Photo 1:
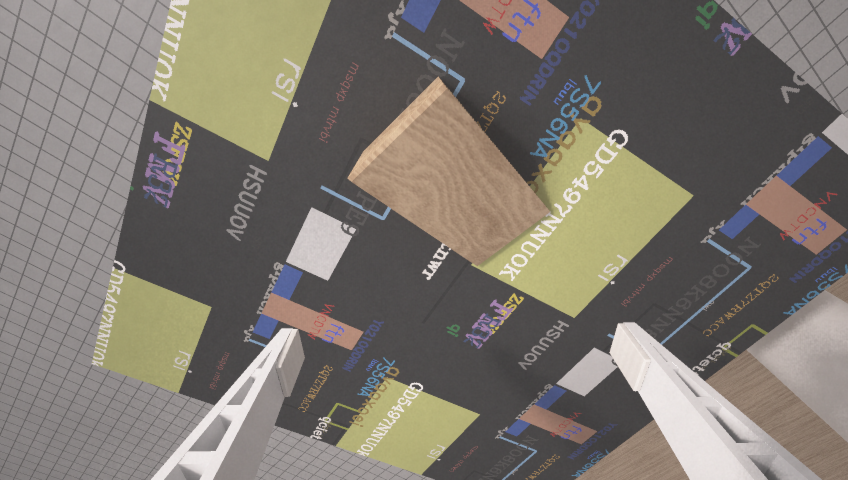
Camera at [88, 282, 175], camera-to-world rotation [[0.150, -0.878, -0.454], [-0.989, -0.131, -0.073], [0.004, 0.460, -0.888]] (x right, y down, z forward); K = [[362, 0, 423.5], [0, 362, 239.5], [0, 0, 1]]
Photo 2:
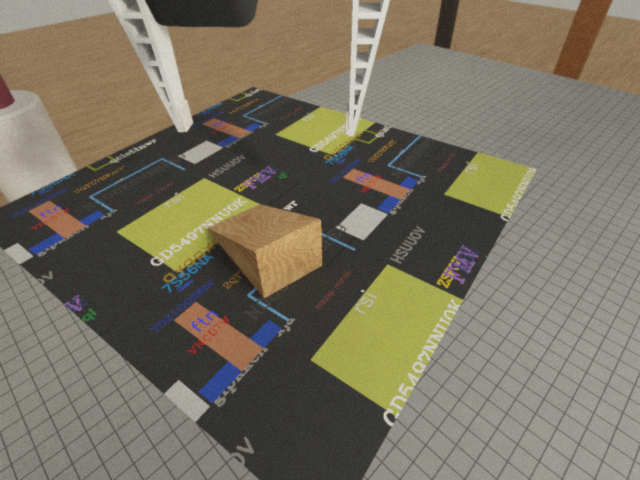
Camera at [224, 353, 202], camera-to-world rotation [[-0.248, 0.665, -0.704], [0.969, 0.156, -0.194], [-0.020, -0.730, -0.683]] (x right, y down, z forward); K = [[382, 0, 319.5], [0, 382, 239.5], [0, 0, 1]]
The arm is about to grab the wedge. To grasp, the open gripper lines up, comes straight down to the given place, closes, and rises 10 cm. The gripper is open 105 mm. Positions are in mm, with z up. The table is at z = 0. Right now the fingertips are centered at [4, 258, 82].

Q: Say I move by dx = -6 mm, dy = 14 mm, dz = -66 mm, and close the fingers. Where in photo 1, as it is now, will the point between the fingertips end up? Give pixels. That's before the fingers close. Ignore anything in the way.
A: [416, 253]

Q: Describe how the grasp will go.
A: It slips out as the fingers close.

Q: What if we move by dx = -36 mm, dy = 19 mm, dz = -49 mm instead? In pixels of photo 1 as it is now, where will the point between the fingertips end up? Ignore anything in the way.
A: [396, 321]

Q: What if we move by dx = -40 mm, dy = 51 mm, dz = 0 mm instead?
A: [303, 404]
